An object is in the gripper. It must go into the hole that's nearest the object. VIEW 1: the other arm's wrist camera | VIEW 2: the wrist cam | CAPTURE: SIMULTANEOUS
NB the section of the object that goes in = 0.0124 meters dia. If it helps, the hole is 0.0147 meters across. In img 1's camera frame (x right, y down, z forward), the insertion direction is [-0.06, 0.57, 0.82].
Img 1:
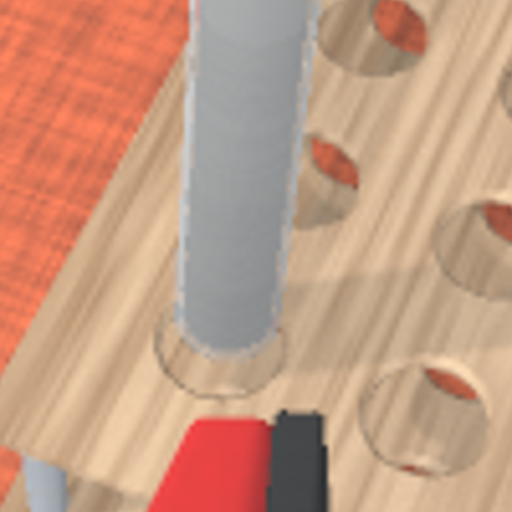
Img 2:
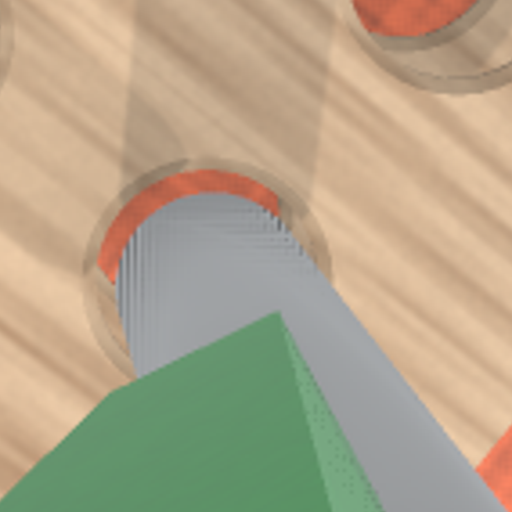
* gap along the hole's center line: 4 mm
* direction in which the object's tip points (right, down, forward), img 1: [-0.09, 0.57, 0.82]
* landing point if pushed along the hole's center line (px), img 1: [226, 338]
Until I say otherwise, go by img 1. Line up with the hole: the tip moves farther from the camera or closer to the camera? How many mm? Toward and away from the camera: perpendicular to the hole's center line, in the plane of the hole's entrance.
0 mm
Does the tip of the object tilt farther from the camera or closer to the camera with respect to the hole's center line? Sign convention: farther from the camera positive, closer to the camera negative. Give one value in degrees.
0
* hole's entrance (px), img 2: [208, 282]
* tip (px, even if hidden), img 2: [211, 287]
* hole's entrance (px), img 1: [222, 340]
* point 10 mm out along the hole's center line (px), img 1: [223, 296]
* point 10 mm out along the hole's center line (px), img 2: [219, 312]
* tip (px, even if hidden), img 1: [226, 320]
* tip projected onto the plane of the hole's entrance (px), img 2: [206, 275]
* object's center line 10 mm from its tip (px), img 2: [223, 311]
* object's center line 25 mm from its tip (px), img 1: [237, 201]
